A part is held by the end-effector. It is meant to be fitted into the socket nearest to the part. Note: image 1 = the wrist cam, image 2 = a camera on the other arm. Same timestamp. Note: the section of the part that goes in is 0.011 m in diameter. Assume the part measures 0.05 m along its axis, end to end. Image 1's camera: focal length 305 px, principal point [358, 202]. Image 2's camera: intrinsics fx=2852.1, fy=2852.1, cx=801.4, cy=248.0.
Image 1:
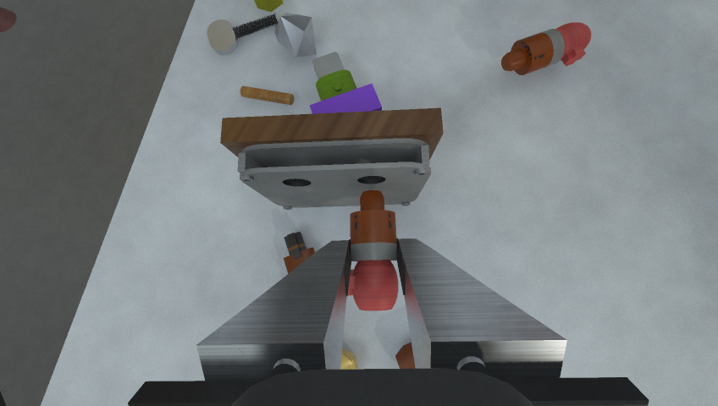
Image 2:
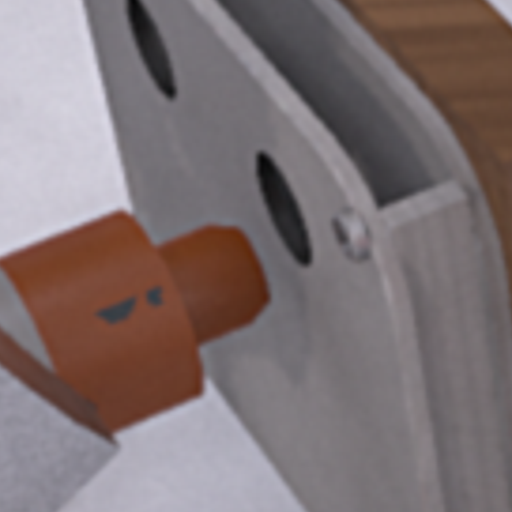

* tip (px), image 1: [371, 192]
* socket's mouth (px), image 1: [371, 180]
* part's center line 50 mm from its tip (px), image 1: [375, 308]
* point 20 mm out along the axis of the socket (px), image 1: [373, 225]
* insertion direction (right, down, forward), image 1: [-0.02, -0.98, 0.21]
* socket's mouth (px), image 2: [283, 209]
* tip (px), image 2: [251, 265]
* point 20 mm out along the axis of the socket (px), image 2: [96, 285]
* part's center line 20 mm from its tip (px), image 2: [64, 343]
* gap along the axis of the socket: 4.4 mm
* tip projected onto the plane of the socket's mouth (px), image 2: [291, 249]
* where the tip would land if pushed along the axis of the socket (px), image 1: [371, 183]
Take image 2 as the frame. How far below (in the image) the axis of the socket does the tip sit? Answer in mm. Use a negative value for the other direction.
+4.0
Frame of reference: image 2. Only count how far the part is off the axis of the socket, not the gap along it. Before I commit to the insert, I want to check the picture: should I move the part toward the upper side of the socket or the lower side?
Move it toward the upper side in the picture.
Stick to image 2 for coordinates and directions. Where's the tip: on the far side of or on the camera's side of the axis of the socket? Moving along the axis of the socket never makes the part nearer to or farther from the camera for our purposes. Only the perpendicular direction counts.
far side
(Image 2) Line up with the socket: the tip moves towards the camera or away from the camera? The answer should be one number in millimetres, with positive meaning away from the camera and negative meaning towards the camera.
-3.5
